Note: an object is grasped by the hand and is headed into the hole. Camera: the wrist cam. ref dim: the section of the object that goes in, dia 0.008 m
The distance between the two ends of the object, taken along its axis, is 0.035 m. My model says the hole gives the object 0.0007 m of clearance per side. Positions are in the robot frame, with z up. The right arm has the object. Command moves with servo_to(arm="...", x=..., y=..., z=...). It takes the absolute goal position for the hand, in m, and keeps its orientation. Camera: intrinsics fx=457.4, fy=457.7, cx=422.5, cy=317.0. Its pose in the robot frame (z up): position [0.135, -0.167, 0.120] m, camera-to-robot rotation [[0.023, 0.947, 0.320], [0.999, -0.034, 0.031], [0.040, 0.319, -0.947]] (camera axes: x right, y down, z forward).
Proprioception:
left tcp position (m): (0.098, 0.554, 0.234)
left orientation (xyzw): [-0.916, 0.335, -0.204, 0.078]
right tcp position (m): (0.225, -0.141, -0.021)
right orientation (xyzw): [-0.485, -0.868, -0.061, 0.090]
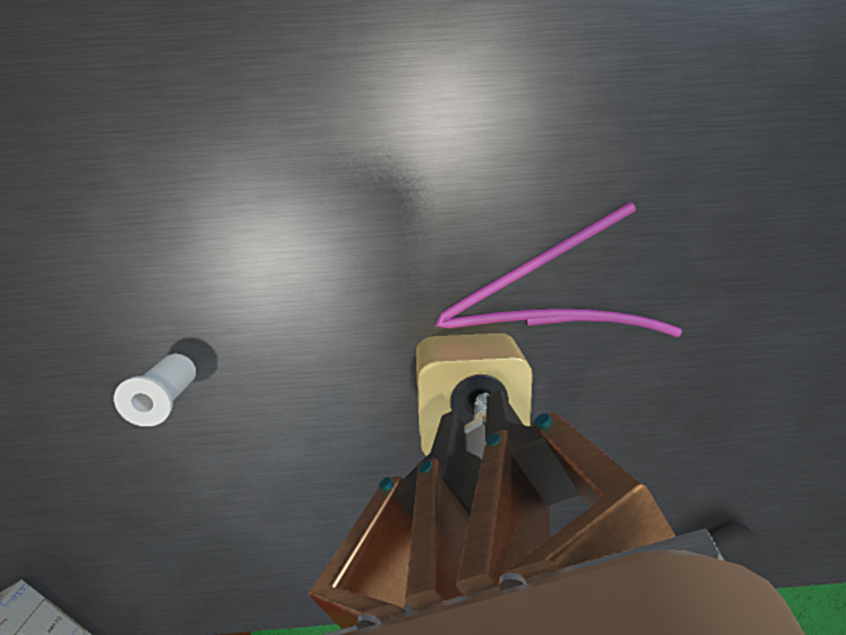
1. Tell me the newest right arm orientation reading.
[-0.485, -0.868, -0.061, 0.090]

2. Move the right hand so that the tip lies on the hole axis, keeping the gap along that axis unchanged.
servo_to(arm="right", x=0.227, y=-0.143, z=-0.021)
